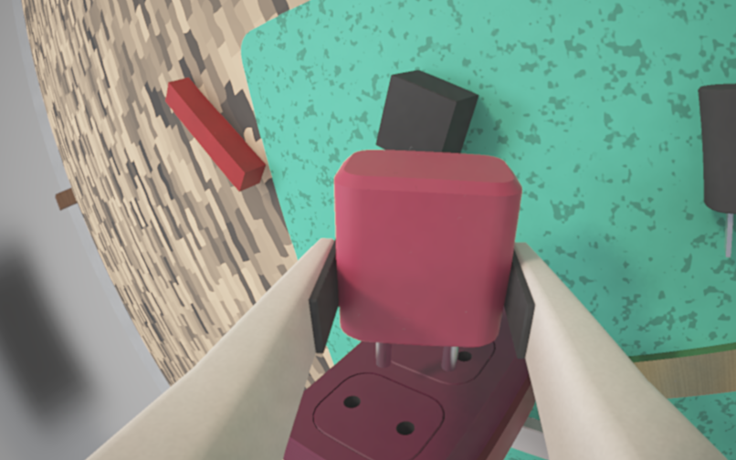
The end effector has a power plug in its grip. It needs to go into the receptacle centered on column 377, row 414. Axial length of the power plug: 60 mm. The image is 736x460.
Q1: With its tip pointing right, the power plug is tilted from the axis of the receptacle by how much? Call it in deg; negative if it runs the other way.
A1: -5
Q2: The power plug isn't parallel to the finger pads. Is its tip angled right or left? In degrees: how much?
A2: 2 degrees left
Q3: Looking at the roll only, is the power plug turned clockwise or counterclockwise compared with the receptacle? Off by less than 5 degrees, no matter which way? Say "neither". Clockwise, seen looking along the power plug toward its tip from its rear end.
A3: counterclockwise
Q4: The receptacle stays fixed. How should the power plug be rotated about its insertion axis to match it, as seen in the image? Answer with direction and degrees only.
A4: clockwise 31 degrees
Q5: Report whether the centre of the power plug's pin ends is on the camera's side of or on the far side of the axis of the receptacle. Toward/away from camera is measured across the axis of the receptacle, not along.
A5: far side
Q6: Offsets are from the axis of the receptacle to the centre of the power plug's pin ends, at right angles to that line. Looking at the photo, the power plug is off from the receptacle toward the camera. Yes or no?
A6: No
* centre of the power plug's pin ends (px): (416, 366)
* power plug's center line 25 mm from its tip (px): (421, 295)
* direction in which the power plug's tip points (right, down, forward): [-0.03, 0.91, 0.42]
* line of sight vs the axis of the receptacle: 41 degrees
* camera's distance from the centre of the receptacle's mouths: 12.8 cm
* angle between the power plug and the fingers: 89 degrees
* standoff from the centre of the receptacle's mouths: 8.9 mm
